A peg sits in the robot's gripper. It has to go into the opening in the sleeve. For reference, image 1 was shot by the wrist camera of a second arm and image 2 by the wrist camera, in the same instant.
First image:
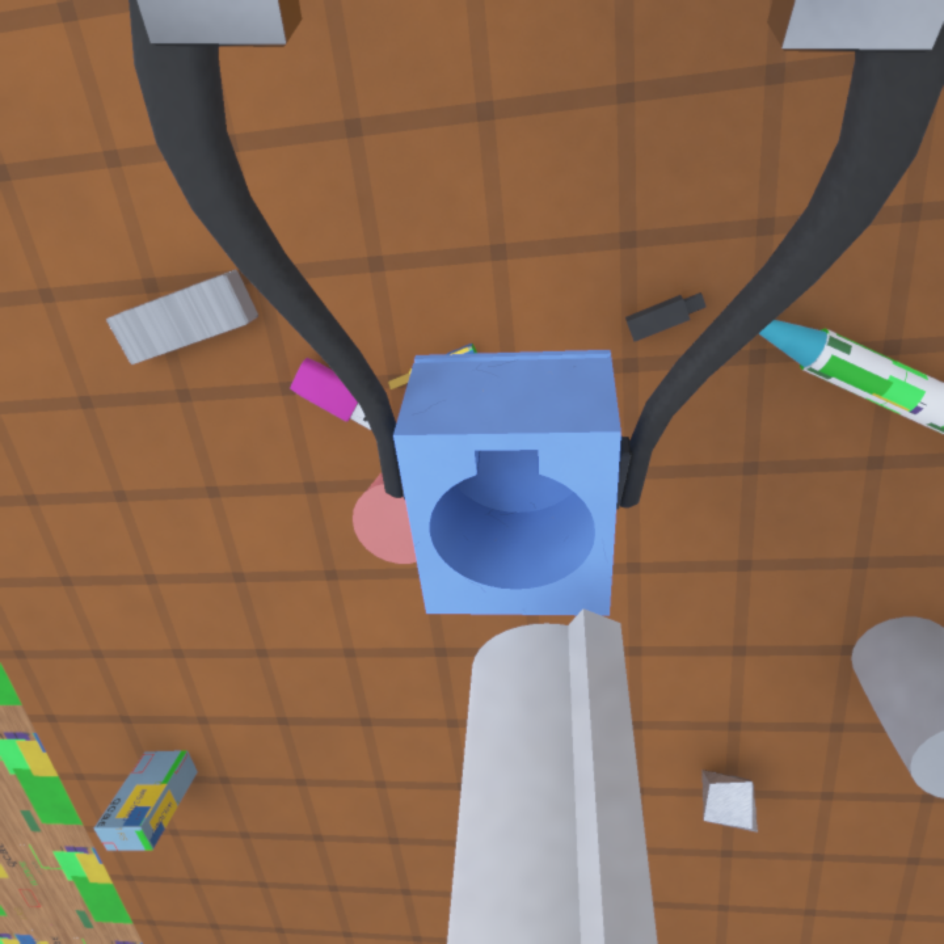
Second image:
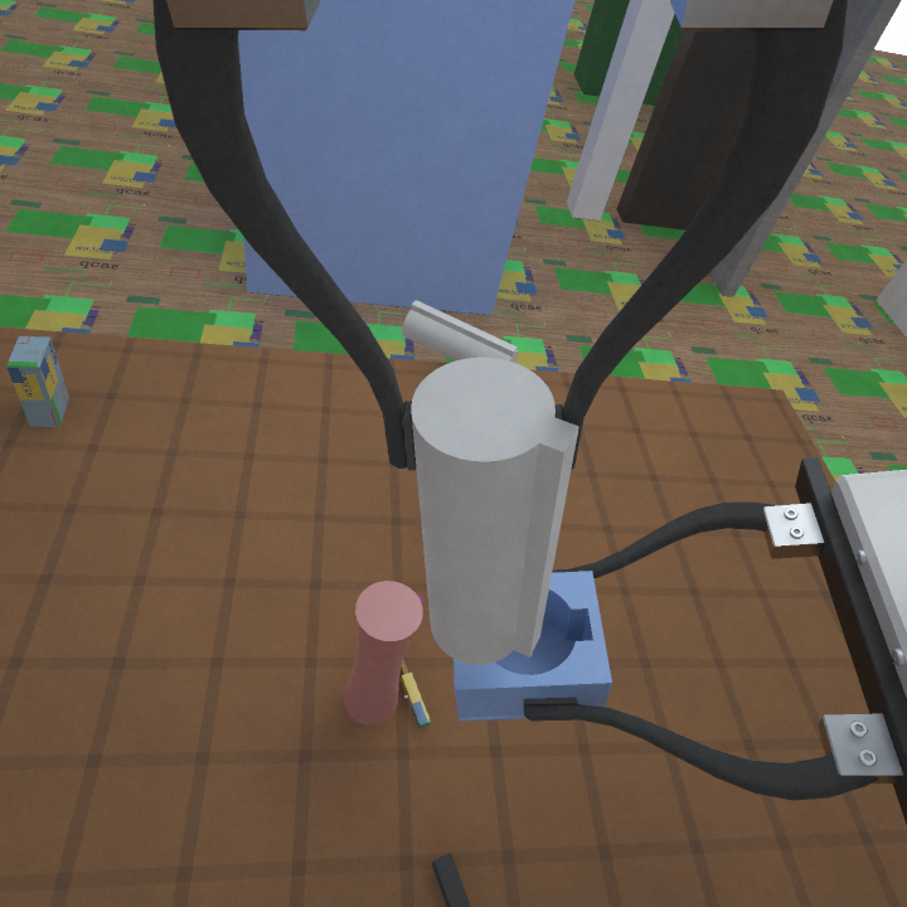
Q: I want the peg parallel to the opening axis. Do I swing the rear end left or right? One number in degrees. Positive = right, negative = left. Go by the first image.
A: 0

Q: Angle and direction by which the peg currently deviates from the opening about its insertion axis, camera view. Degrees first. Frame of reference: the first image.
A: 30° clockwise

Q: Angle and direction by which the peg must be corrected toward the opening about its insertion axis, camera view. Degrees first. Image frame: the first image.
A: 30° counterclockwise
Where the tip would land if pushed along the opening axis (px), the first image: [548, 588]
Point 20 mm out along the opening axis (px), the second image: [528, 598]
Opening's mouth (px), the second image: [527, 627]
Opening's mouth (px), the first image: [511, 534]
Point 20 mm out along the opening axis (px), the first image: [507, 610]
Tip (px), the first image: [548, 674]

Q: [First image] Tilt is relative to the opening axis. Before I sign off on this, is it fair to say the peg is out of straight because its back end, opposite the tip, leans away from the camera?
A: No

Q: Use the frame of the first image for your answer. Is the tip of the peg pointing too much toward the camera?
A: No
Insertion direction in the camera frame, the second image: [0.06, 0.65, 0.76]
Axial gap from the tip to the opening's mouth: 22.0 mm
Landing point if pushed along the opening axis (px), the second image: [479, 649]
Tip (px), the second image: [477, 619]

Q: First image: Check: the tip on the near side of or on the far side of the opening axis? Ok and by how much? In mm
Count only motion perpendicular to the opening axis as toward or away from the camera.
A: 16.4 mm to the far side

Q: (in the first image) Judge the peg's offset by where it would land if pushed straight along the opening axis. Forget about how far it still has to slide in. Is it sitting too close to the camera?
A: No
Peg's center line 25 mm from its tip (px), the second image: [478, 579]

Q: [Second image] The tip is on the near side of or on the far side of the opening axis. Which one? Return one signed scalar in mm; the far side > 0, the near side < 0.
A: -8.4

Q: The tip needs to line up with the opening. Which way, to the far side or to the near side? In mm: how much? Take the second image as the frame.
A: 8.4 mm to the far side
